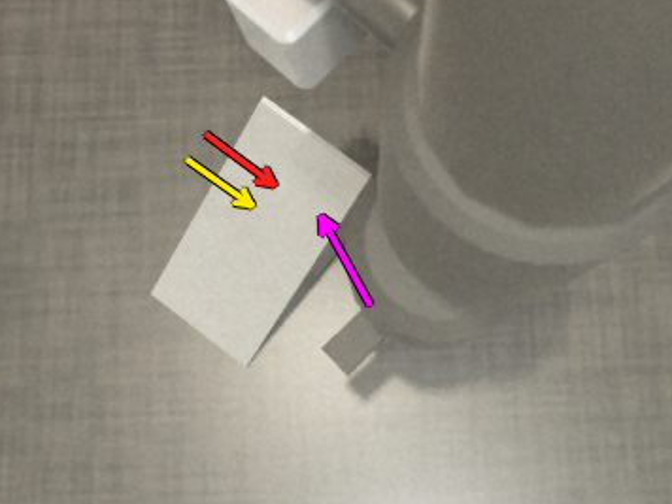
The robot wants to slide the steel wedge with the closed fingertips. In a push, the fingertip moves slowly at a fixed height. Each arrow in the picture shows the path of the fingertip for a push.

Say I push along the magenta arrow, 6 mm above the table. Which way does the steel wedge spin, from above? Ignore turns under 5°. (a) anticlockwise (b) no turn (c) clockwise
a
